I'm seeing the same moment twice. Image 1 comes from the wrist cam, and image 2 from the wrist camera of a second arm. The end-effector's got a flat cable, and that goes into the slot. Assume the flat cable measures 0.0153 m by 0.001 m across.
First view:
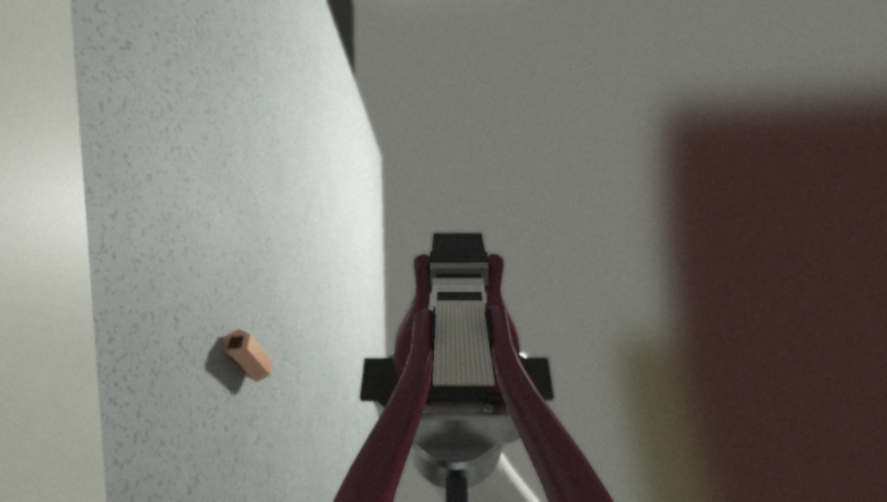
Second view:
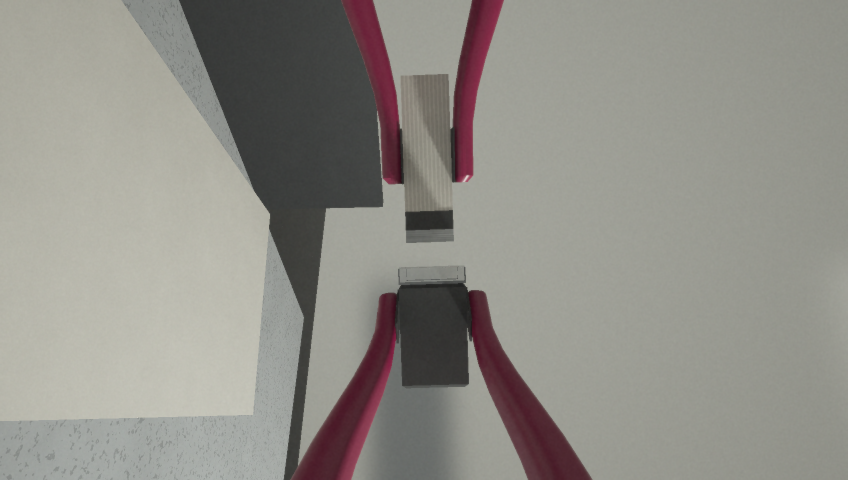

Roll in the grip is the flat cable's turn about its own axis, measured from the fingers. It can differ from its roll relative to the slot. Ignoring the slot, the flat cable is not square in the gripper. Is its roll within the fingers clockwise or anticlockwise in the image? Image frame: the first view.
Clockwise

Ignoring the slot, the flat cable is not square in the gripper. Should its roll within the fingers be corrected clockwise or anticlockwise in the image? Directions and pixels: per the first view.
Anticlockwise
